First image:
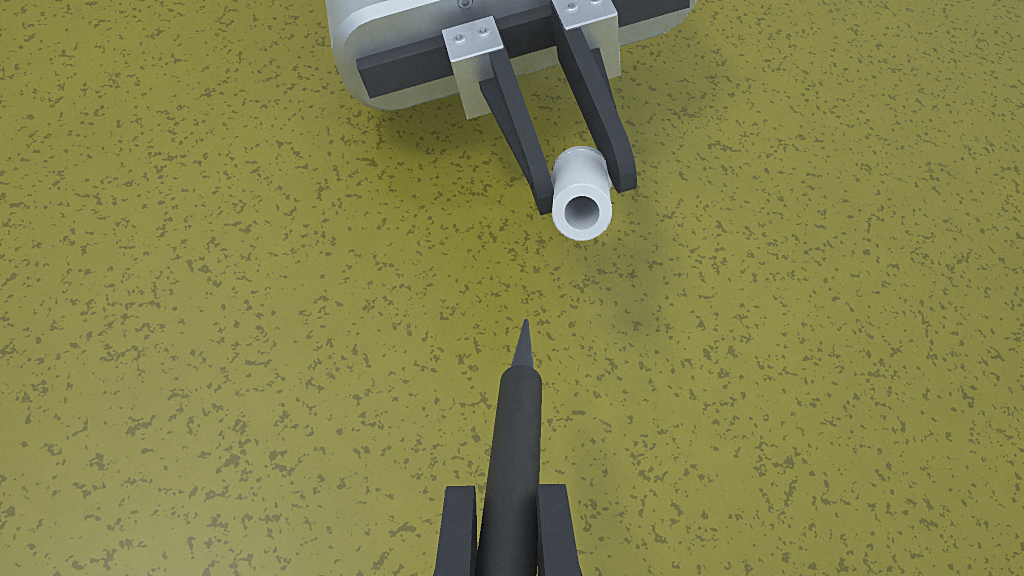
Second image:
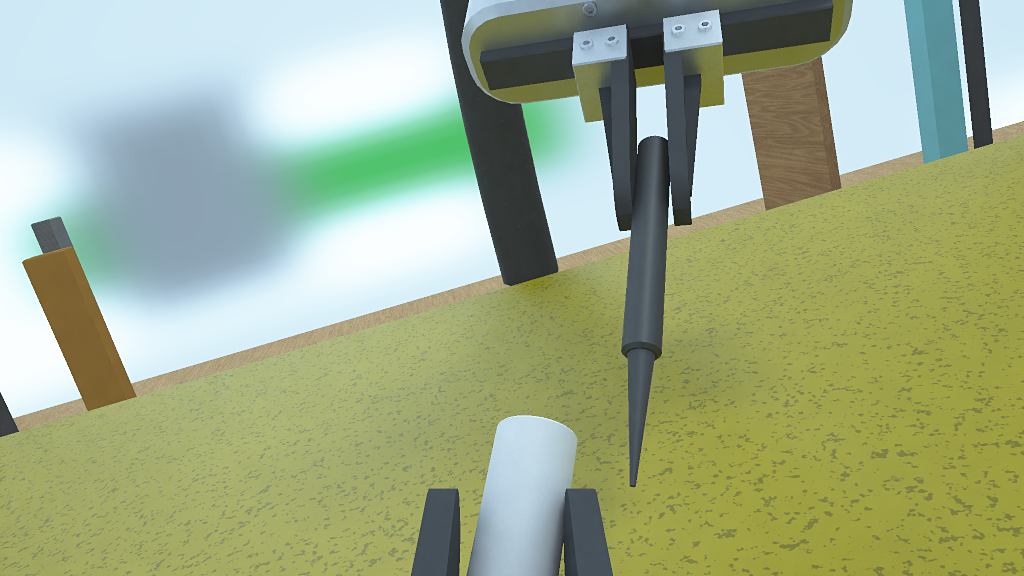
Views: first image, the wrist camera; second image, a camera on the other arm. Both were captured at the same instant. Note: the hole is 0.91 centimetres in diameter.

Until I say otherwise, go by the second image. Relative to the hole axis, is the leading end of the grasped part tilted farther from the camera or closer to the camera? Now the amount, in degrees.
0 degrees

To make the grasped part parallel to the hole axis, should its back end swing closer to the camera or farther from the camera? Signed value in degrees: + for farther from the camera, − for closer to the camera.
0

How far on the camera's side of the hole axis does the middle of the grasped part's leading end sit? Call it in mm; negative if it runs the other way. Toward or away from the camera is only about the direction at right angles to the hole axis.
-26.4

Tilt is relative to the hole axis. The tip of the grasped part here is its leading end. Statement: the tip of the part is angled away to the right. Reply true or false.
true

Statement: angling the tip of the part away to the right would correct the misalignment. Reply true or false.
false

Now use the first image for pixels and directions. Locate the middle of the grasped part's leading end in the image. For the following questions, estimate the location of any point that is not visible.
[526, 321]

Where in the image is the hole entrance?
[581, 212]

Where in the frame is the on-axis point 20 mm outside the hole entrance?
[582, 238]

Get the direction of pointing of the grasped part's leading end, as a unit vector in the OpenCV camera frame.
[0.05, -0.39, 0.92]

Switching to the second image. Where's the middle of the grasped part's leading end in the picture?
[632, 486]

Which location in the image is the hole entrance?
[537, 432]

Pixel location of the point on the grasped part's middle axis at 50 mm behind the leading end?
[644, 297]

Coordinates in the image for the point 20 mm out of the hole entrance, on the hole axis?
[552, 342]

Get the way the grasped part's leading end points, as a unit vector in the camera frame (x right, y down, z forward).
[-0.15, 0.82, -0.56]

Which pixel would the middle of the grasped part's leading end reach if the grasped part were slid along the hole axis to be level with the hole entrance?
[631, 496]

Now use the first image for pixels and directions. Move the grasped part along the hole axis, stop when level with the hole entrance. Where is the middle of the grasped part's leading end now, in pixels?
[526, 317]
